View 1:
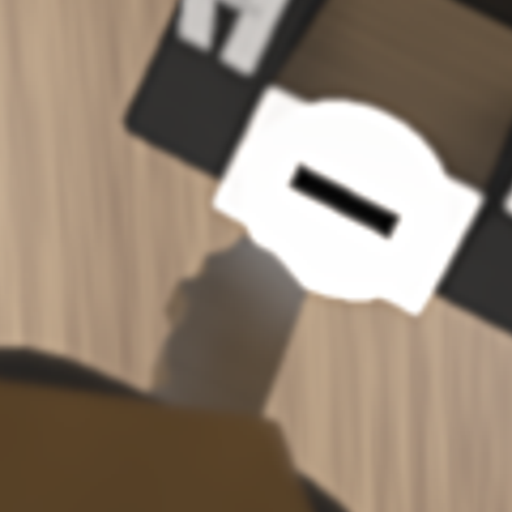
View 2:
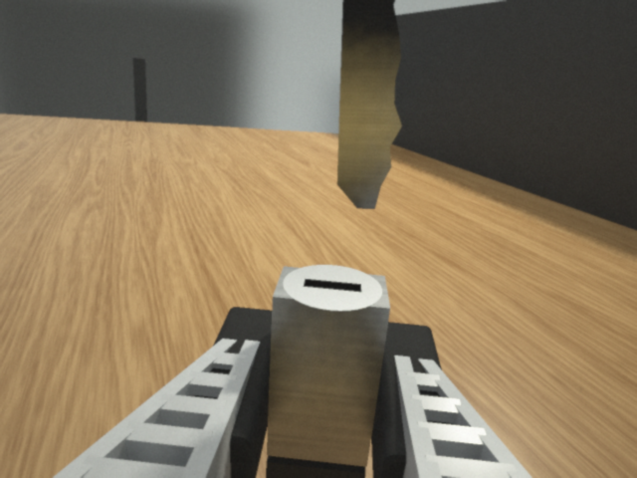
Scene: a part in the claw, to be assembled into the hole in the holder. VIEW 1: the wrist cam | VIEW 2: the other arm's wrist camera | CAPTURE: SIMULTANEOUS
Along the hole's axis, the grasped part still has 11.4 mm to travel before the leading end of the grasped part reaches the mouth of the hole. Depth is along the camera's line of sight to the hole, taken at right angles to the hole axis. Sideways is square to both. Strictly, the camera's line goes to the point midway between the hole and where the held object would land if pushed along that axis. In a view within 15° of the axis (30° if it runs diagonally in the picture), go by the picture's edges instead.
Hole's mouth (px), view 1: (344, 201)
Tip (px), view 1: (254, 255)
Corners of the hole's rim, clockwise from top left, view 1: (297, 157), (407, 214), (391, 245), (282, 188)
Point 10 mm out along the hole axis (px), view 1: (307, 270)
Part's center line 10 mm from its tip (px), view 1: (225, 320)
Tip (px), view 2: (365, 205)
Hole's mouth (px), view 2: (332, 285)
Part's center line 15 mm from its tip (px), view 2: (374, 77)
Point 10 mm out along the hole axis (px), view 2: (339, 214)
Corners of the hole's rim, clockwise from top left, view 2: (304, 278), (361, 284), (361, 292), (303, 286)
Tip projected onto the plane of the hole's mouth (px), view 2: (356, 287)
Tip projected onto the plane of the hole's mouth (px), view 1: (299, 177)
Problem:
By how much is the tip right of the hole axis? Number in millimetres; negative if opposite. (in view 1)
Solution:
-3.2
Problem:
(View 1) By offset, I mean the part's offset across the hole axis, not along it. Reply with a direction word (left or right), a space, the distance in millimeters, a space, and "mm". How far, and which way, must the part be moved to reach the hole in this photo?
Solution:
right 3.2 mm
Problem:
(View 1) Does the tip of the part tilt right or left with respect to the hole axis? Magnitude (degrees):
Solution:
3 degrees left
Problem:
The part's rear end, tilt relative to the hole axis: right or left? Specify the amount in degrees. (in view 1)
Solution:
3 degrees right
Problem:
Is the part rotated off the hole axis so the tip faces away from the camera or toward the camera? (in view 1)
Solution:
Away
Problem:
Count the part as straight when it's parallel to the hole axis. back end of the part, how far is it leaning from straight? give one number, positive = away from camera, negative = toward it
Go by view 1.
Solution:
-7°
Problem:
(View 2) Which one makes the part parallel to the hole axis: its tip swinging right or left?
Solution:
Left
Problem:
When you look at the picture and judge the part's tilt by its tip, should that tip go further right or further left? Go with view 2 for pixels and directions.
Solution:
The tip should go further left.
